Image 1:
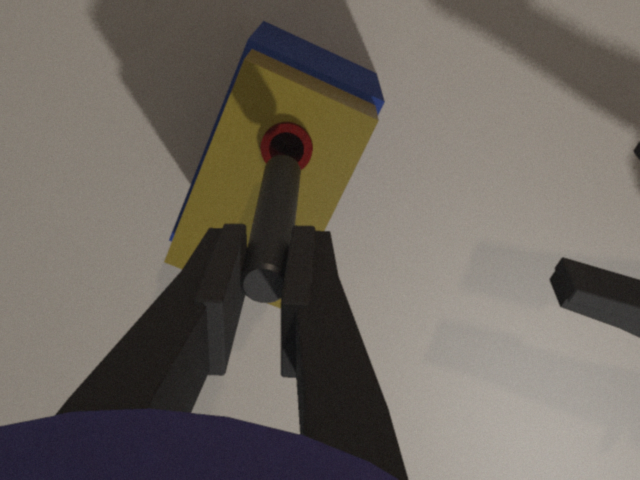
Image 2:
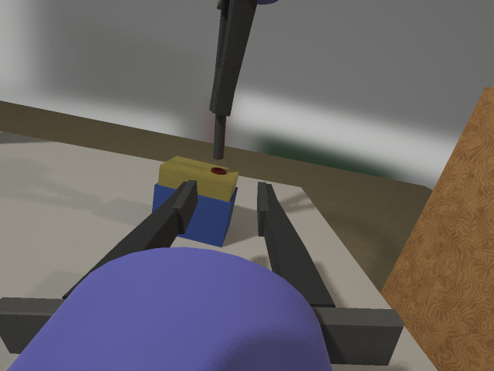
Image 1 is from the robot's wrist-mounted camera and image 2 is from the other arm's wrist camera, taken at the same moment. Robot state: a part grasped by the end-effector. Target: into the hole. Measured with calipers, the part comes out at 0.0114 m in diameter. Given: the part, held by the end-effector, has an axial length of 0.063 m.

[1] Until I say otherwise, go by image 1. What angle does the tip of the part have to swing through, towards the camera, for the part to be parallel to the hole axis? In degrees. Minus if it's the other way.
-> -6.7
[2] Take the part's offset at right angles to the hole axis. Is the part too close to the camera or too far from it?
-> Too far
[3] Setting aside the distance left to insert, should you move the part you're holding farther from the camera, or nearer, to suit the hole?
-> Nearer
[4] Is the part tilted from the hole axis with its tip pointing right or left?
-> left
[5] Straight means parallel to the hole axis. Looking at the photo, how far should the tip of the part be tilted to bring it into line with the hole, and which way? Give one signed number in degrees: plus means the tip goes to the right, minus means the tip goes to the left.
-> 1.6°
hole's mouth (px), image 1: x=286, y=149
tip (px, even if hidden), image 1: x=282, y=170
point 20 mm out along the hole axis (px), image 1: x=282, y=168
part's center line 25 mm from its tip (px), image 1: x=276, y=208
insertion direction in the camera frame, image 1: [0.02, -0.40, 0.92]
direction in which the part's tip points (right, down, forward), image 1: [0.02, -0.51, 0.86]
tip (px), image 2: x=218, y=158
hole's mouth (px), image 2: x=219, y=169
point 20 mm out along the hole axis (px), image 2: x=222, y=152
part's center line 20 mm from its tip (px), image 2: x=219, y=140
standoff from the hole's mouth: 12.9 mm
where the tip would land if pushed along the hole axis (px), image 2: x=216, y=169
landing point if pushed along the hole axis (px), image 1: x=285, y=158
